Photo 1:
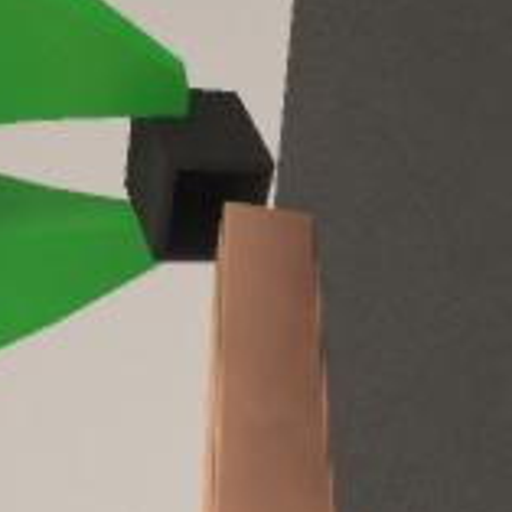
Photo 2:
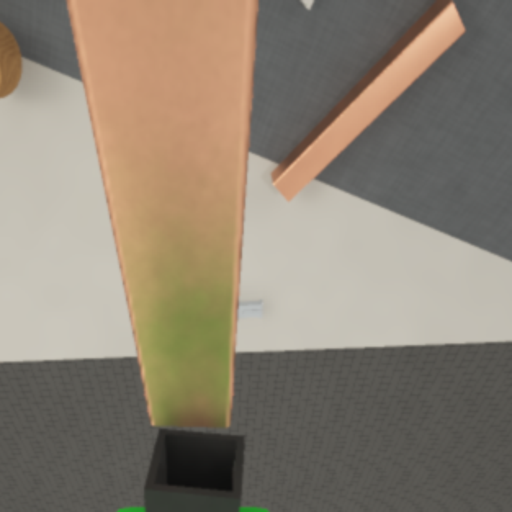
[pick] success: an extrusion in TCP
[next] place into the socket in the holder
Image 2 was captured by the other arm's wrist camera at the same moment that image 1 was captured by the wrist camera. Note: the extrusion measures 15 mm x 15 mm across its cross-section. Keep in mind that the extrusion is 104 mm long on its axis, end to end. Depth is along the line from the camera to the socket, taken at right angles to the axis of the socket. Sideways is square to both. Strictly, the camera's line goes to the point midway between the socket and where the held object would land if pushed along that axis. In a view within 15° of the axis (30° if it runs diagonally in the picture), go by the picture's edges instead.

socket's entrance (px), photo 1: [213, 213]
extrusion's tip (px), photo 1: [263, 251]
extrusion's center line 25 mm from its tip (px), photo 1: [263, 343]
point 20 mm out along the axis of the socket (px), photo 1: [247, 286]
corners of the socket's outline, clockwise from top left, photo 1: [177, 169], [264, 173], [246, 254], [164, 253]
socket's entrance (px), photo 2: [197, 461]
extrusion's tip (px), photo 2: [192, 393]
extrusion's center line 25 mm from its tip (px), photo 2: [186, 287]
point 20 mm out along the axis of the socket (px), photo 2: [201, 377]
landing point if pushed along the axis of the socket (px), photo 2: [190, 446]
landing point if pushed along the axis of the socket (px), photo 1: [240, 204]
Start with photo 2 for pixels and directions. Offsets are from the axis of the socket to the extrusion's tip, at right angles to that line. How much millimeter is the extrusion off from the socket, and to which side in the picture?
1.5 mm to the left
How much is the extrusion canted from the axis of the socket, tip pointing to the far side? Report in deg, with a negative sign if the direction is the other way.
18
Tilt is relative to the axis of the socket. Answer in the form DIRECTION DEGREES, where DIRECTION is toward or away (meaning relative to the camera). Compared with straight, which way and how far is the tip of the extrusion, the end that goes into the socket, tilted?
away 18
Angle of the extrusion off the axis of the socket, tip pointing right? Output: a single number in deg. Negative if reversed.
3
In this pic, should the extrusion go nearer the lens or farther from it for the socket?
Nearer
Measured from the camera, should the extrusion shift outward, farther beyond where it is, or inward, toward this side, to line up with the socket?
Inward
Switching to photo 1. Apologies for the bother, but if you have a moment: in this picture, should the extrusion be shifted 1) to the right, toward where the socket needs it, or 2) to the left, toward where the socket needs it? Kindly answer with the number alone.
2
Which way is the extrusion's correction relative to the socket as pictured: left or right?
Left
